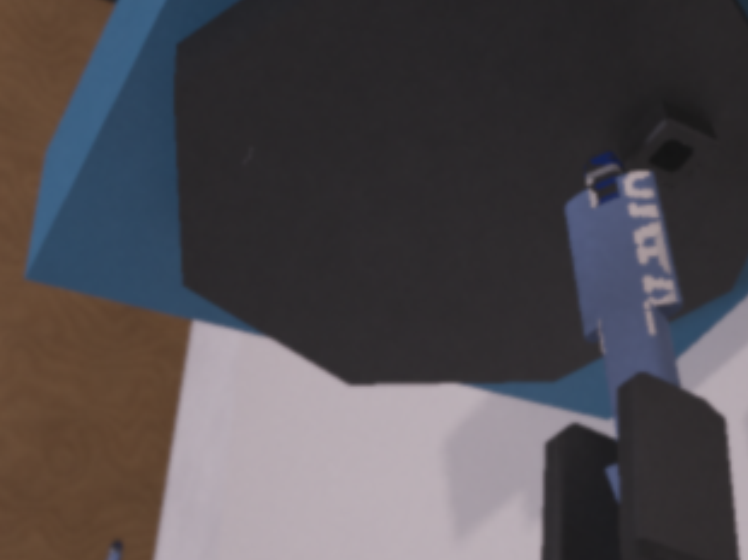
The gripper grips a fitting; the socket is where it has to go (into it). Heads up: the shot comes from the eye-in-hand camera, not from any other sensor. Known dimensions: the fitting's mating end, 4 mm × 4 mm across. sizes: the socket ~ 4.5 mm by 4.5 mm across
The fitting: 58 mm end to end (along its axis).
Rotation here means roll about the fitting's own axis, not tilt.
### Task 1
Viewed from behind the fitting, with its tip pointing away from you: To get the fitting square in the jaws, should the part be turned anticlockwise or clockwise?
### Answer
Anticlockwise

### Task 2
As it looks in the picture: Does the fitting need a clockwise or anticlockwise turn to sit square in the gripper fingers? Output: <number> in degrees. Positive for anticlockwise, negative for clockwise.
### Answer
26
